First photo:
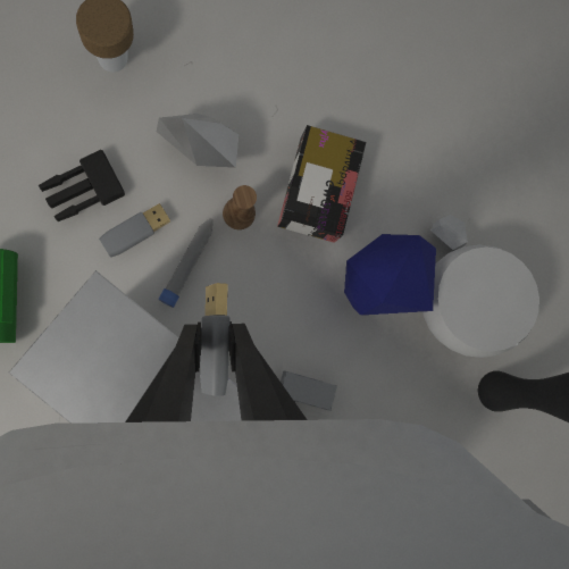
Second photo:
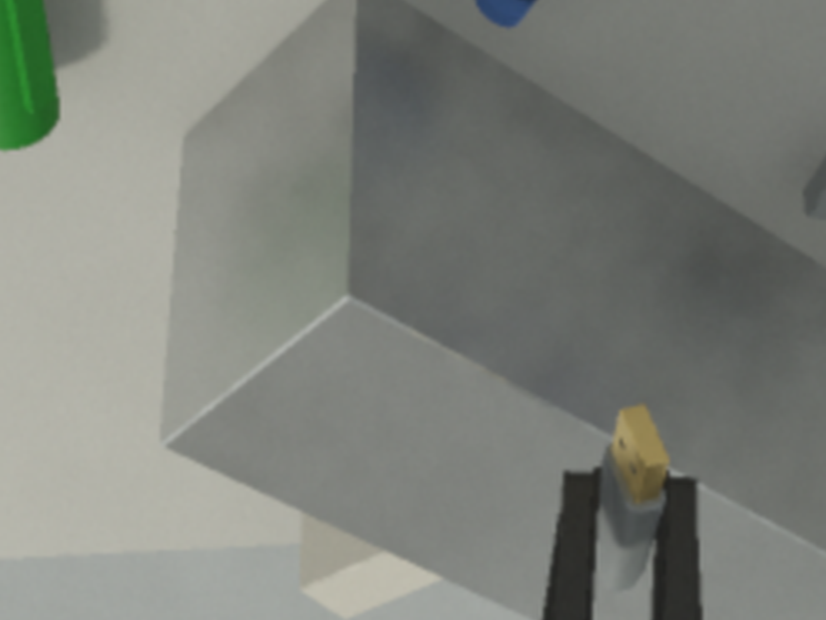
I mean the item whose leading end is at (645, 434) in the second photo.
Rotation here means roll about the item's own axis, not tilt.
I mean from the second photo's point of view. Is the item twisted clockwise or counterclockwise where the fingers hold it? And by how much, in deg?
counterclockwise, 22°

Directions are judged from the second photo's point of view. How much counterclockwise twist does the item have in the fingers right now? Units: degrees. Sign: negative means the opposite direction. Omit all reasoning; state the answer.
22
